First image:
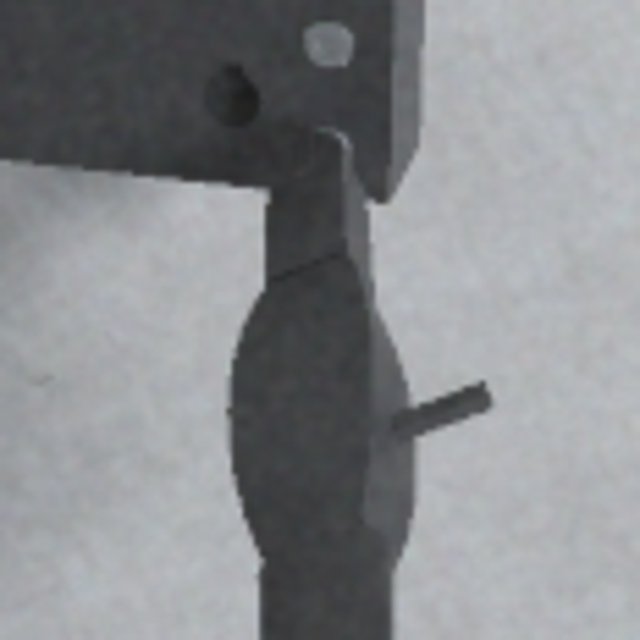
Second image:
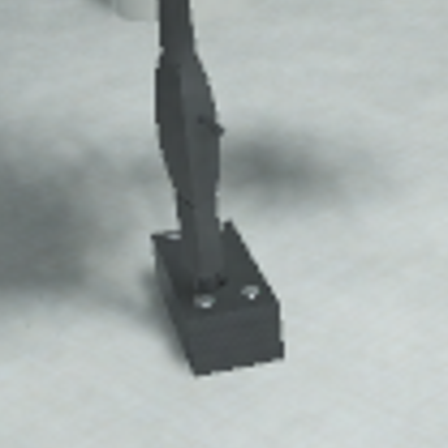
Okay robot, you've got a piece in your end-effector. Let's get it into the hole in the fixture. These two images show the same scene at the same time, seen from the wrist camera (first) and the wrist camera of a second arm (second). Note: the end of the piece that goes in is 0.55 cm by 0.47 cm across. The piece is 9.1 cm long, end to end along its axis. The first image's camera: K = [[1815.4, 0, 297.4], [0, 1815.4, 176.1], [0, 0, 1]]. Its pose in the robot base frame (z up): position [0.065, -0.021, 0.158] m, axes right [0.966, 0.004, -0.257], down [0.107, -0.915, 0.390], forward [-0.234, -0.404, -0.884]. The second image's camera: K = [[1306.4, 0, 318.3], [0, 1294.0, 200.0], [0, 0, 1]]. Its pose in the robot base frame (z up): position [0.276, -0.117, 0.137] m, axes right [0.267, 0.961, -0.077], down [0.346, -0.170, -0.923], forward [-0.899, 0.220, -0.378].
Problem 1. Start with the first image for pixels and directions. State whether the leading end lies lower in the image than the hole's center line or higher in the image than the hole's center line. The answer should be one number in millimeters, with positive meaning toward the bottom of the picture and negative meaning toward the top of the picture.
2.9

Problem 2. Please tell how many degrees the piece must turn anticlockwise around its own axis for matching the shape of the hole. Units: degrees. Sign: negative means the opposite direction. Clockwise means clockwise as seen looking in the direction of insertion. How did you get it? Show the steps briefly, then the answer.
Across its leading end, its midline runs from (292, 164) to (341, 144)
Matched to the hole, that would run from (289, 154) to (343, 154)
So it's rolled about 24° anticlockwise
Answer: -24

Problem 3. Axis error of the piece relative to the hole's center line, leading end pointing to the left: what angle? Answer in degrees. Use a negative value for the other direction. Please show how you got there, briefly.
Leading end at (316, 154)
50 mm back along its center line: (324, 495)
If it were straight, that would be at (117, 459)
The difference has a component of 200.8 px to the right
At about 15.61 px/mm, that's 200.8 / 15.61 = 12.9 mm
Its rear end leans asin(12.9 / 50) = 15° that way, so its leading end points to the left
Answer: 15
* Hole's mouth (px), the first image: (231, 99)
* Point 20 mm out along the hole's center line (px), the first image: (158, 188)
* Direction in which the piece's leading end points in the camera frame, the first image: [0.00, -0.43, 0.90]
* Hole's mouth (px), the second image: (213, 284)
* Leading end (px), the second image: (206, 288)
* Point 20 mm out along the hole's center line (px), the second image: (203, 200)
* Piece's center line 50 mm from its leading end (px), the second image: (183, 88)
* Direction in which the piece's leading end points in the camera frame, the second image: [0.03, 0.80, 0.60]
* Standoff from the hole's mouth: 3.6 mm
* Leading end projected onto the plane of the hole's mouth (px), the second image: (207, 303)
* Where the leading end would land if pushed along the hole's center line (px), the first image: (326, 139)
